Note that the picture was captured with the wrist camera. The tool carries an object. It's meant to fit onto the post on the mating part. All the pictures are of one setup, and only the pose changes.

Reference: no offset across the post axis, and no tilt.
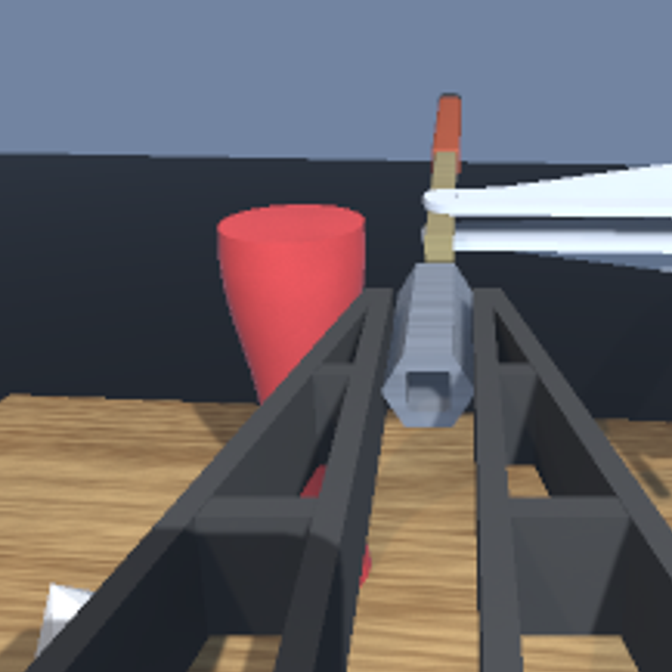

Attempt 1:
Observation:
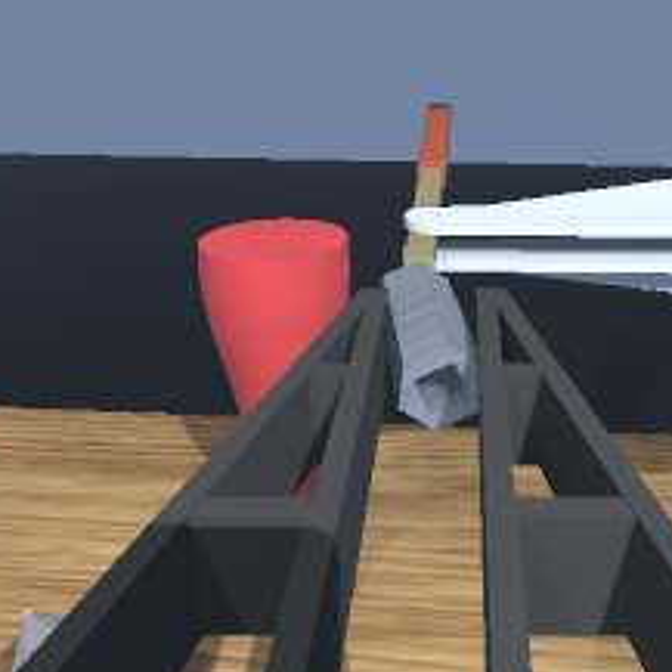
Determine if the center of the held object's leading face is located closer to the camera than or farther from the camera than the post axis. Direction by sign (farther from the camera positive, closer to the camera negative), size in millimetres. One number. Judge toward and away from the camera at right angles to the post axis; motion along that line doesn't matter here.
-2.5
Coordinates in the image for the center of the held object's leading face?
(413, 294)
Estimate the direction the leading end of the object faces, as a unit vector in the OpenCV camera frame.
[-0.17, -0.29, 0.94]

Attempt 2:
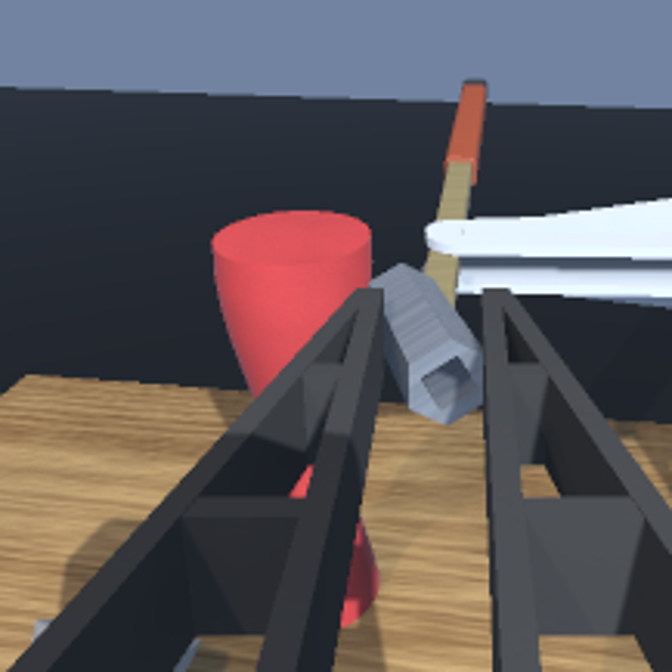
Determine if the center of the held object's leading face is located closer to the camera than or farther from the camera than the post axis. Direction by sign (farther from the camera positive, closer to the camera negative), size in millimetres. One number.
-0.1
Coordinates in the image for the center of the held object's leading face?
(400, 297)
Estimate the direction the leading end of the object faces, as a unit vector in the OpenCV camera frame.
[-0.27, -0.25, 0.93]

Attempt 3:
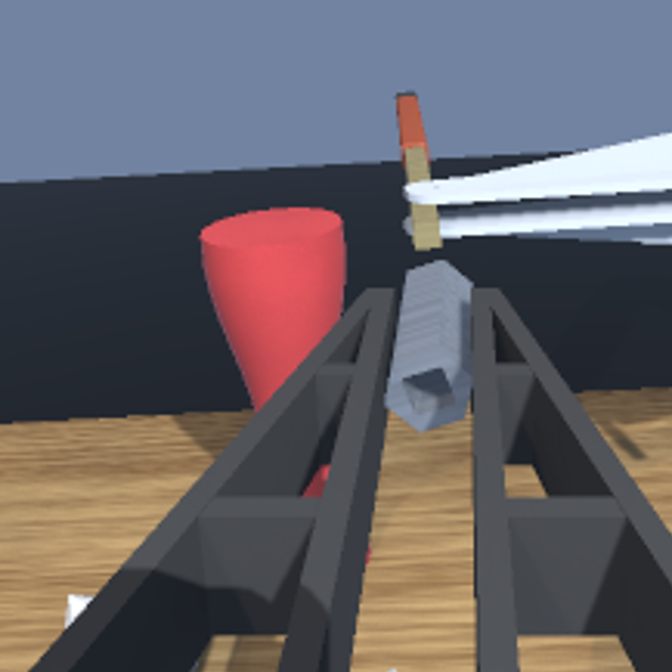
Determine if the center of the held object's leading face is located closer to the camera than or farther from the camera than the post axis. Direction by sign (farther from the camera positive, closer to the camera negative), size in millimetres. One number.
-1.7
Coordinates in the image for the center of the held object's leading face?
(436, 293)
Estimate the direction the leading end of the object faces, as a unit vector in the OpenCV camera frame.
[0.00, -0.31, 0.95]

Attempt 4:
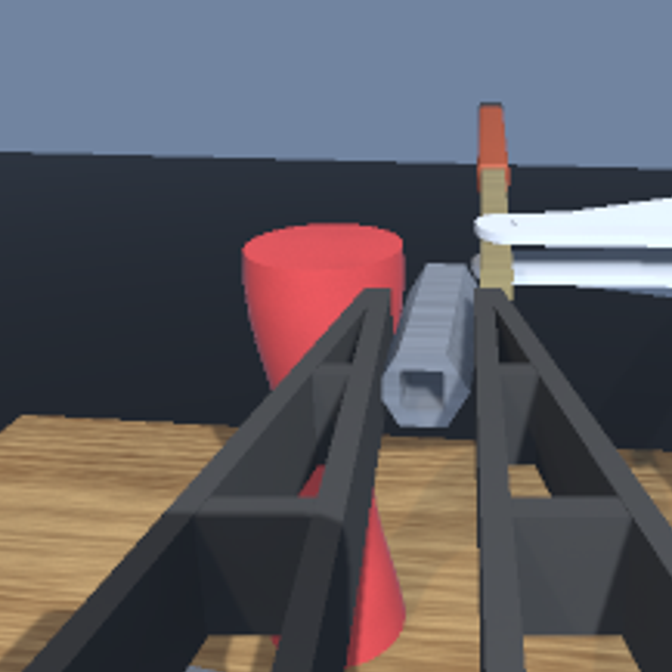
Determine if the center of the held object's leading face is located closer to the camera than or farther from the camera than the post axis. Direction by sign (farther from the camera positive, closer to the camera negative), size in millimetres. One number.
2.0
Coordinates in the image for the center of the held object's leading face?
(446, 293)
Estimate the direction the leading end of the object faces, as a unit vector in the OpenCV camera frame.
[0.08, -0.30, 0.95]

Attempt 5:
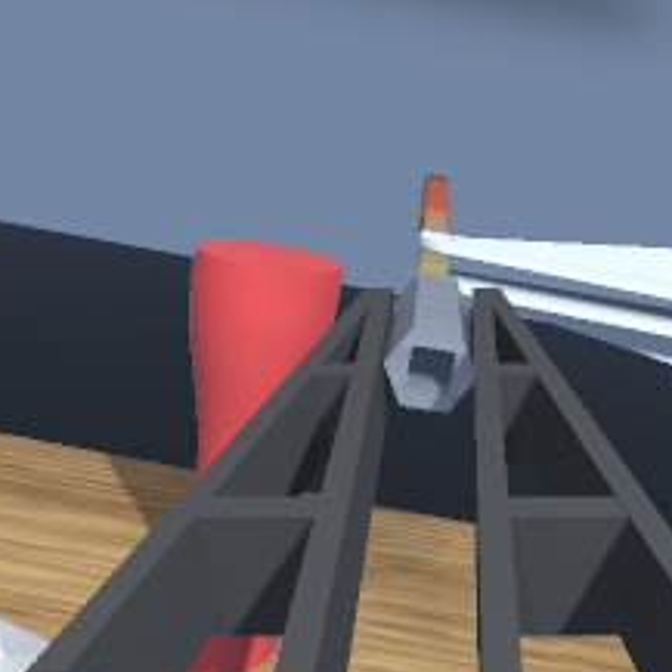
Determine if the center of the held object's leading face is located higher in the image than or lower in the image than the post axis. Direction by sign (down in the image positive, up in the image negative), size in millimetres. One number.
0.1
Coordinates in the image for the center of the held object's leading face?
(431, 305)
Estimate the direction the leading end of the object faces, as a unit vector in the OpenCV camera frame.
[-0.03, -0.15, 0.99]

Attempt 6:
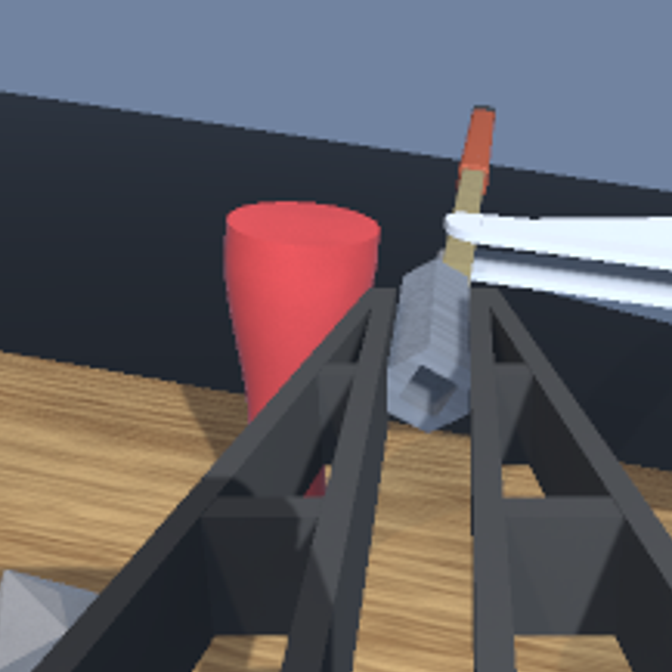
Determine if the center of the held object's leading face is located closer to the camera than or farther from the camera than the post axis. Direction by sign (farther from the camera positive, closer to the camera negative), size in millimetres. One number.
-1.0
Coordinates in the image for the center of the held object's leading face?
(435, 293)
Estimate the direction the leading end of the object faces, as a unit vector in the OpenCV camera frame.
[0.00, -0.31, 0.95]

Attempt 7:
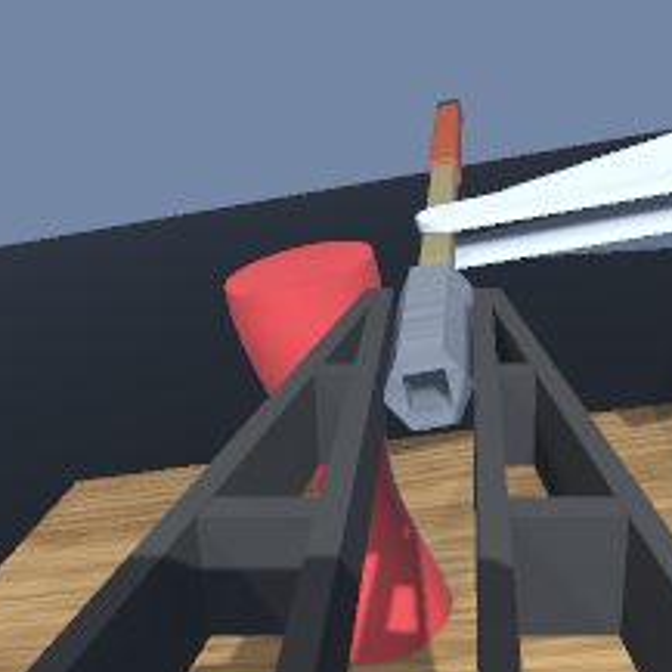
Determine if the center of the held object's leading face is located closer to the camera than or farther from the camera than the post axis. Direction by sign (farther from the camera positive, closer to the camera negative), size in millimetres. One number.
-0.1
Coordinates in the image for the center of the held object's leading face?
(435, 293)
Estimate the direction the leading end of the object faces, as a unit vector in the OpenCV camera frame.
[0.00, -0.31, 0.95]
